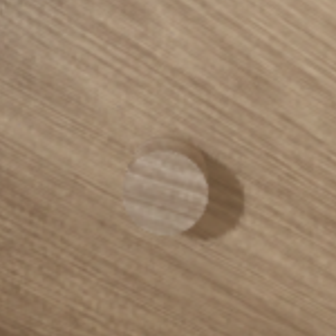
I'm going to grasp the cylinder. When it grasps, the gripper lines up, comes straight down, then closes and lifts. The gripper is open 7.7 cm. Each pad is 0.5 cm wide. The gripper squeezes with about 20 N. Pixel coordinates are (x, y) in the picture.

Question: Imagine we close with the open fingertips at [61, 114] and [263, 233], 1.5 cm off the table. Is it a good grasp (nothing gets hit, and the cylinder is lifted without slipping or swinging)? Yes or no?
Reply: Yes
